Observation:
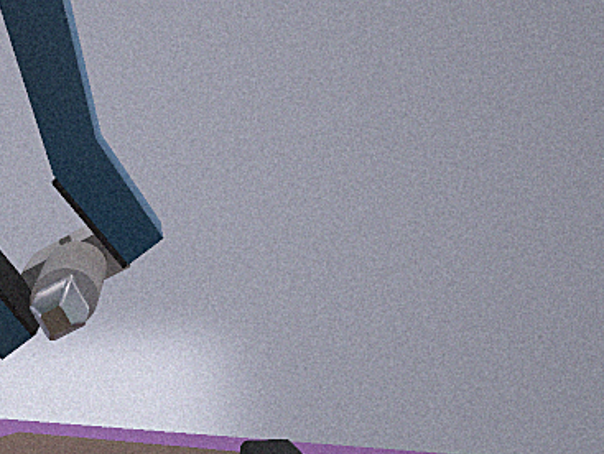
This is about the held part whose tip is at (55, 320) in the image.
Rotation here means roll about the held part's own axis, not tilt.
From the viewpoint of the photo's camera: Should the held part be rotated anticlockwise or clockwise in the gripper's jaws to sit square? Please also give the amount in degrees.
Anticlockwise, 10 degrees
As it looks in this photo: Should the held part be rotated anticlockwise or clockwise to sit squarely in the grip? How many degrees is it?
Anticlockwise, 10 degrees
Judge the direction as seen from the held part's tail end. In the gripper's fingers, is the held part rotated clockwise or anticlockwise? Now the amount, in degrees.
Anticlockwise, 10 degrees
